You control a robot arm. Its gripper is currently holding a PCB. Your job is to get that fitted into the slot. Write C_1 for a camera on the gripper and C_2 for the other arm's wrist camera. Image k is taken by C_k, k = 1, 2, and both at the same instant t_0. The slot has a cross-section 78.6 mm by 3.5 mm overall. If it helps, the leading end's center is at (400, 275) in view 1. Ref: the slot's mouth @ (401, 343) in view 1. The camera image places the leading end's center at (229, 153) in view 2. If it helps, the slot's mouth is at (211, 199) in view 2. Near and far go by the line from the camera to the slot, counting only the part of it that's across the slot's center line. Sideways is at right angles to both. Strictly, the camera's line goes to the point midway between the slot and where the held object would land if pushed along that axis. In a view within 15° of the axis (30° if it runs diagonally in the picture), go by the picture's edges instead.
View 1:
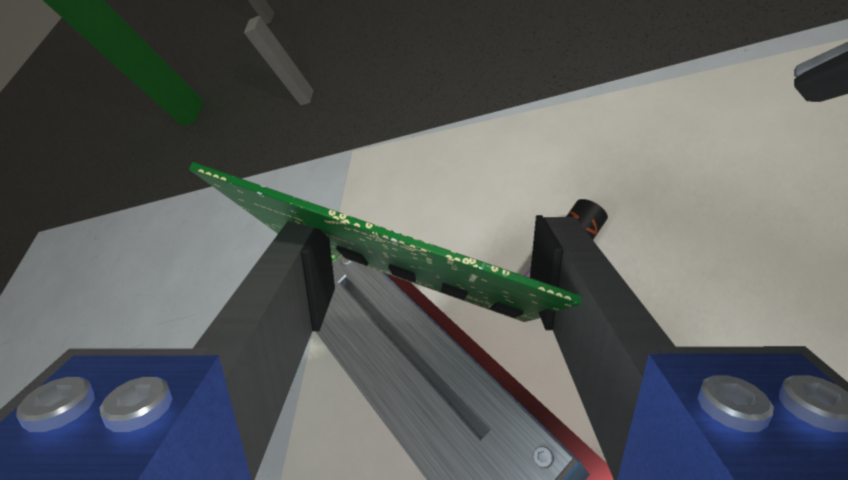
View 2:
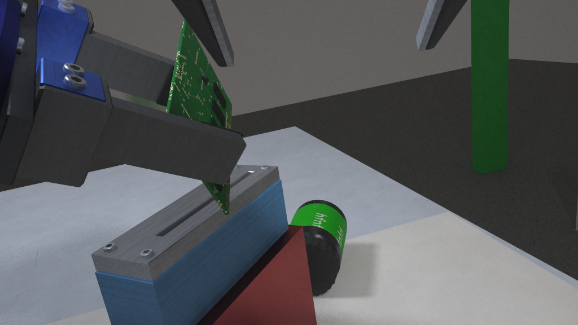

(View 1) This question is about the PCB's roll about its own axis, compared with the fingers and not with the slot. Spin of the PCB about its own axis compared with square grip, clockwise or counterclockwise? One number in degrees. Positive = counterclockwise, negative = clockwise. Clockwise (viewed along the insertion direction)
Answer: -20
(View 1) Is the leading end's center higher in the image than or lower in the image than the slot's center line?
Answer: higher
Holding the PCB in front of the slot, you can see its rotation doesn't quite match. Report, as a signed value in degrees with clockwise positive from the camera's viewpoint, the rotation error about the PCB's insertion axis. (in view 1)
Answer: -25 degrees
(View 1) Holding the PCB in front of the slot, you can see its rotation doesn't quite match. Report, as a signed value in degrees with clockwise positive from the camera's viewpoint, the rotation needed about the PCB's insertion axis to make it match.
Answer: +25 degrees
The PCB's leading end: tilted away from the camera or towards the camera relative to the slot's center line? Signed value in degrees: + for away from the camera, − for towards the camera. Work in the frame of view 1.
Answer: 28
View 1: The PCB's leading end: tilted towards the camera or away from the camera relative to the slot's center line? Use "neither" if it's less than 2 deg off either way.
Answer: away
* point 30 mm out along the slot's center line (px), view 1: (358, 308)
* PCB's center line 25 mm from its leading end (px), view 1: (393, 259)
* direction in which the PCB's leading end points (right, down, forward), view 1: [0.02, 0.23, 0.97]
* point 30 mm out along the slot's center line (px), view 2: (200, 143)
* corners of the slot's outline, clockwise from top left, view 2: (156, 235), (248, 171), (253, 171), (162, 235)
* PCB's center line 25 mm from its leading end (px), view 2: (206, 115)
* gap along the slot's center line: 24.3 mm
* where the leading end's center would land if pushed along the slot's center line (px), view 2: (238, 199)
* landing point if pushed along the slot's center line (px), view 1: (429, 307)
